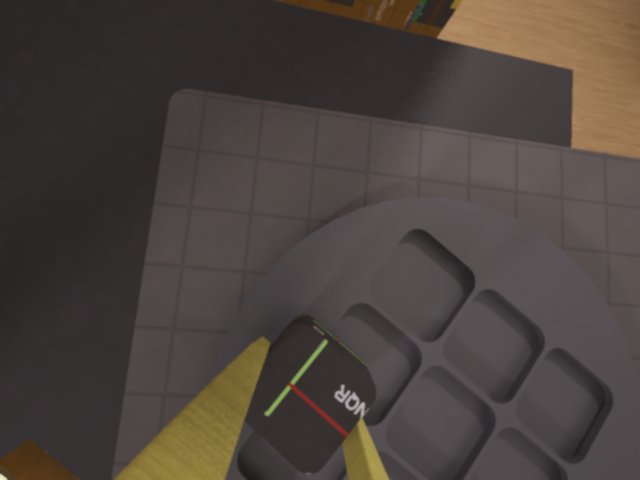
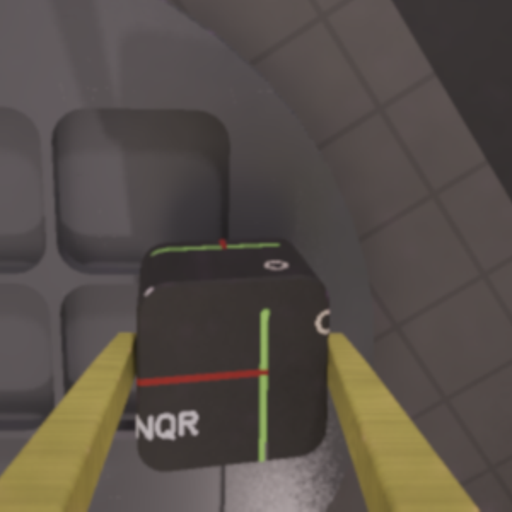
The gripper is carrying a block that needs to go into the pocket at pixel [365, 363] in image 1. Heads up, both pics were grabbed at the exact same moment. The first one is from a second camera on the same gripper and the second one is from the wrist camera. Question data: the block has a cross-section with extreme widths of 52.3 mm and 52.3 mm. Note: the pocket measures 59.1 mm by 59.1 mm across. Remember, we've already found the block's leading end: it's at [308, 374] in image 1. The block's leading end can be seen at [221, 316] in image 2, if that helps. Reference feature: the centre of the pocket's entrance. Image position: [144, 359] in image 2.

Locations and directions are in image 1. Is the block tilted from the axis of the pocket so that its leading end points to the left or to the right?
right
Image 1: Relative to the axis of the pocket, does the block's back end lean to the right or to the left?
left
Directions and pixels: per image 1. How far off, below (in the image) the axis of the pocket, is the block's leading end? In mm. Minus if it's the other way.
1.8
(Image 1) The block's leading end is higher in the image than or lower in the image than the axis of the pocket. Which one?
lower
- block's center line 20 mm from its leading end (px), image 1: [305, 386]
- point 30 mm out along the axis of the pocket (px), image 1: [382, 378]
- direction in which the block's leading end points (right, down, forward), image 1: [0.05, 0.12, 0.99]
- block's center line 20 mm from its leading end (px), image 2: [228, 347]
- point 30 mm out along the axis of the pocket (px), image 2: [128, 423]
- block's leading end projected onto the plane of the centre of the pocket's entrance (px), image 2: [222, 296]
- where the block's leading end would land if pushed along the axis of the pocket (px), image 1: [306, 368]
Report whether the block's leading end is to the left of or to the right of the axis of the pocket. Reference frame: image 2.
right
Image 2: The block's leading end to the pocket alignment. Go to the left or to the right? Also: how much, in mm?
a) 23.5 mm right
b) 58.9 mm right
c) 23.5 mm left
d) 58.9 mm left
c
